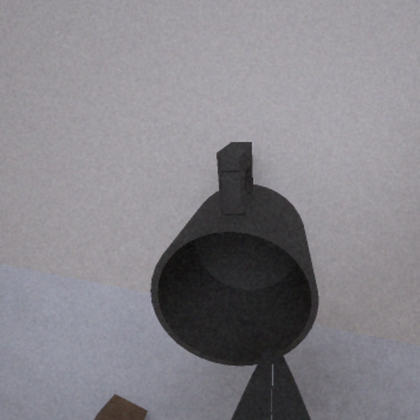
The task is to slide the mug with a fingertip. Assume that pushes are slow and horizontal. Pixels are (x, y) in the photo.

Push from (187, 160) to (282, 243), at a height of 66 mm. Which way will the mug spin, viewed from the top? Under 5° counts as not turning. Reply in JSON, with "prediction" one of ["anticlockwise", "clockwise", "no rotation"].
{"prediction": "clockwise"}
